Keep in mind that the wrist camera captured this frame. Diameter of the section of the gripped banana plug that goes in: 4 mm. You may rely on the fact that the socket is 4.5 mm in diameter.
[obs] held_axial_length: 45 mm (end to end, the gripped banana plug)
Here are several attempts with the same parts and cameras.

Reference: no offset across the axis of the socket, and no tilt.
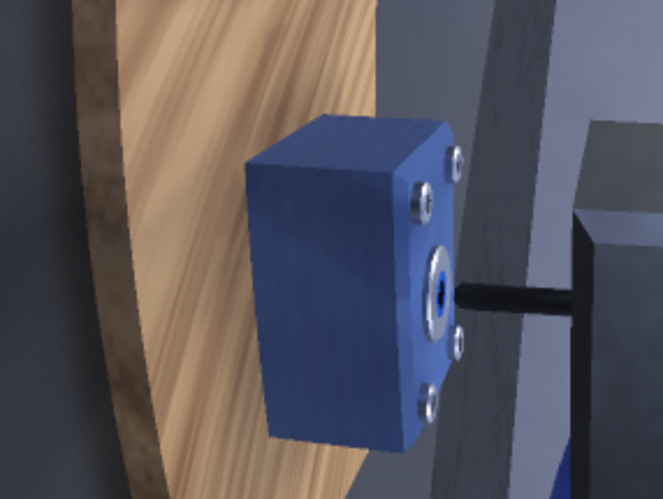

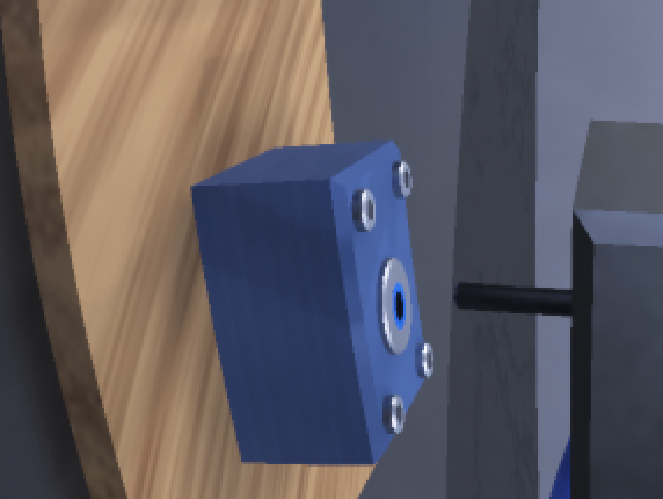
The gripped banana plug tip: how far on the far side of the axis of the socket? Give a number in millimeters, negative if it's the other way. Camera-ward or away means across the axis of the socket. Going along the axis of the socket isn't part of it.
0.4
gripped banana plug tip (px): (455, 295)
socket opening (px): (399, 305)
